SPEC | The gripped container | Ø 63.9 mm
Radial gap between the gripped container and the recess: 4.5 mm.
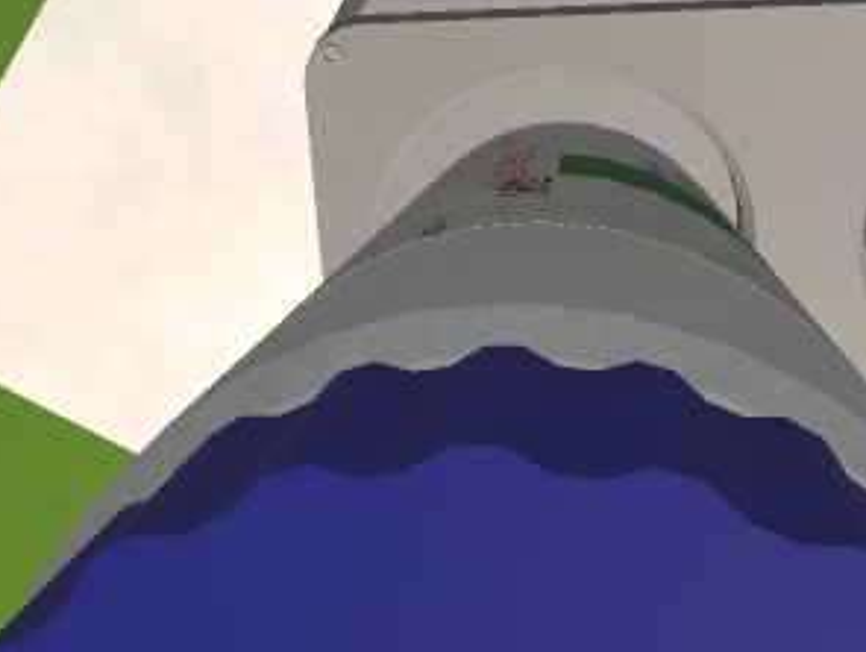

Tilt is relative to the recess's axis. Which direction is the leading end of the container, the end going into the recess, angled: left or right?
right
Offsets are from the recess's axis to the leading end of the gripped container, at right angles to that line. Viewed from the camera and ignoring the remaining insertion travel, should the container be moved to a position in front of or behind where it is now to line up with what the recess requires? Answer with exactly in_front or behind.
in_front
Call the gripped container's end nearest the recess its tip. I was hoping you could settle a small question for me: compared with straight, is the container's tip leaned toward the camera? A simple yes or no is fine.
No
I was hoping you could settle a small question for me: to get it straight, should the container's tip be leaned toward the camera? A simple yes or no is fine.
Yes
